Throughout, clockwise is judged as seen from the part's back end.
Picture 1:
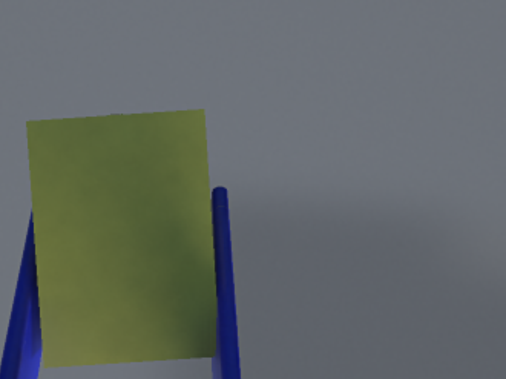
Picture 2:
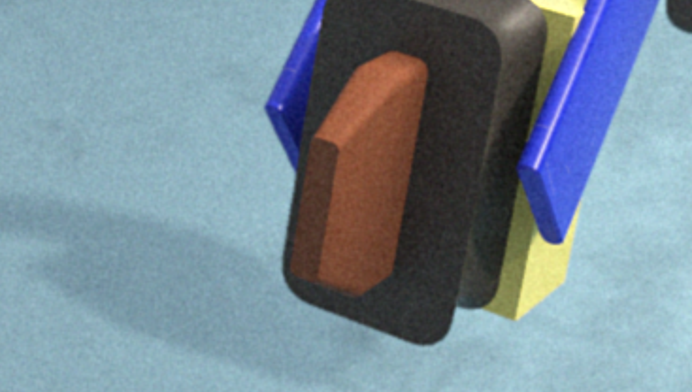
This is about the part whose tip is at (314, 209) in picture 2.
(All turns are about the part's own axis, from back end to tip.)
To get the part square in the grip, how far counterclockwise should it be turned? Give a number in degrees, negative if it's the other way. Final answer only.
-5
